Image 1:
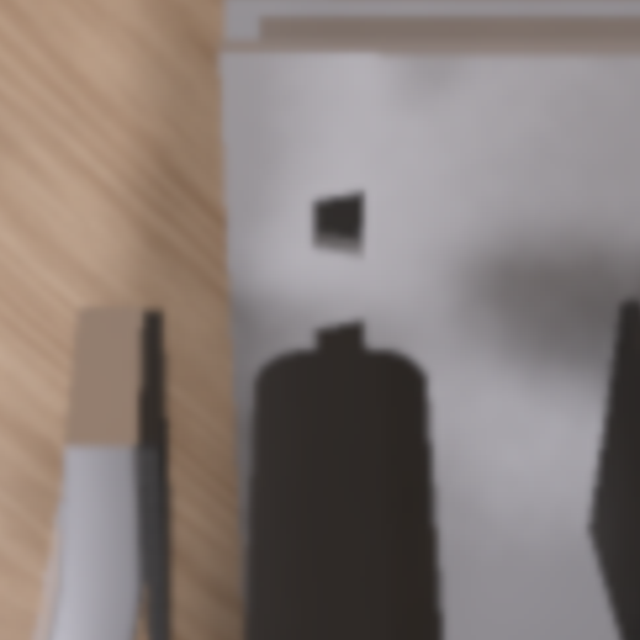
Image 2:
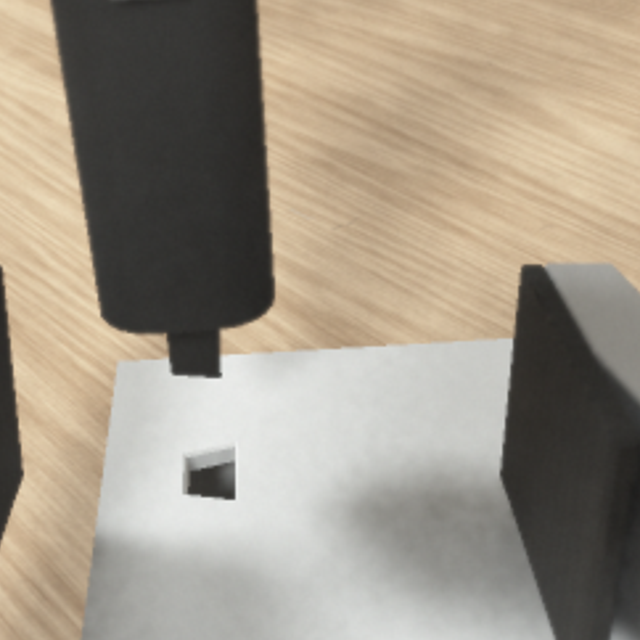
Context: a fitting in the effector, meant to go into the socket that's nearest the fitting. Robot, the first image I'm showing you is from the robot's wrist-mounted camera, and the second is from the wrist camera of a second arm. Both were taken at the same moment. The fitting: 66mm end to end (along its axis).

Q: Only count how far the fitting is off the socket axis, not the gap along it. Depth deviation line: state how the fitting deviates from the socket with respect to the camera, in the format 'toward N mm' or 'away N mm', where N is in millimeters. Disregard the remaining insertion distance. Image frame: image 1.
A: away 1.6 mm

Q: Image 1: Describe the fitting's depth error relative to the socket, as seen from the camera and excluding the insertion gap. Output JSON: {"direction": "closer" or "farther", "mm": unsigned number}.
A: {"direction": "farther", "mm": 1.6}

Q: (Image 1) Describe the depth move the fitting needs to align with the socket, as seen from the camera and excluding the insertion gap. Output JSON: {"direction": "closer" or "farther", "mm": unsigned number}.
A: {"direction": "closer", "mm": 1.6}
